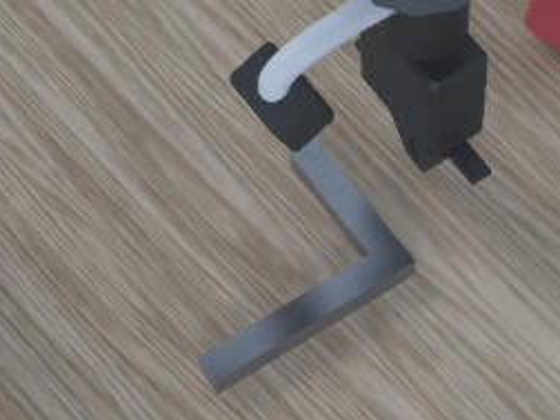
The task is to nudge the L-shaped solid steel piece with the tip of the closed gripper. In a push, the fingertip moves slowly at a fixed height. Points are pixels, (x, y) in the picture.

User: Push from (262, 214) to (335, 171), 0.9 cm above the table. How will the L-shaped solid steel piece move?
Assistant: It slides, and turns clockwise by about 10° (seen from above).
